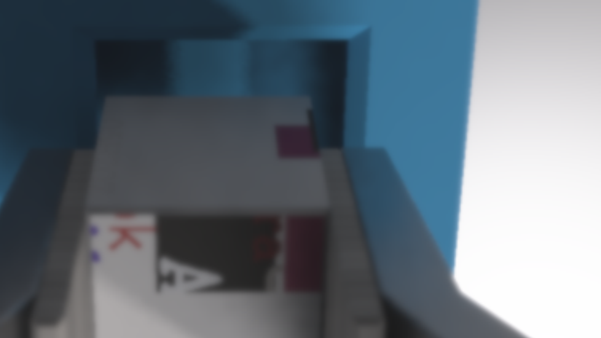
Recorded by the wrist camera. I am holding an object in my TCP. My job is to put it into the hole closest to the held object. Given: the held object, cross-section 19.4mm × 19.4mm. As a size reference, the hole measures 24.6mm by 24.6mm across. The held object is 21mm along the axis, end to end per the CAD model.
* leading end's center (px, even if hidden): [207, 183]
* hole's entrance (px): [220, 158]
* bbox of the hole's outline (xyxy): [92, 44, 350, 265]
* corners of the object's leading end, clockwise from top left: [111, 99], [304, 98], [298, 263], [117, 263]
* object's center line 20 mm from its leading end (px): [207, 303]
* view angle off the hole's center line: 28°
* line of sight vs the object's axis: 30°
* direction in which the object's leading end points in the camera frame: [0.00, -0.37, 0.93]
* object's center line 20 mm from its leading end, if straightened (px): [208, 303]
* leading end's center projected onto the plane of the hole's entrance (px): [207, 177]

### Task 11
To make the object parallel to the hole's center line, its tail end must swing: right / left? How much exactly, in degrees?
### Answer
0°

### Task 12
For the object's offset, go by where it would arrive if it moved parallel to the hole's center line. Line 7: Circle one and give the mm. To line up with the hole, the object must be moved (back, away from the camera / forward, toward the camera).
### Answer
Forward, toward the camera, 2 mm

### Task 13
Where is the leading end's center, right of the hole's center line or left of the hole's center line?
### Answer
left
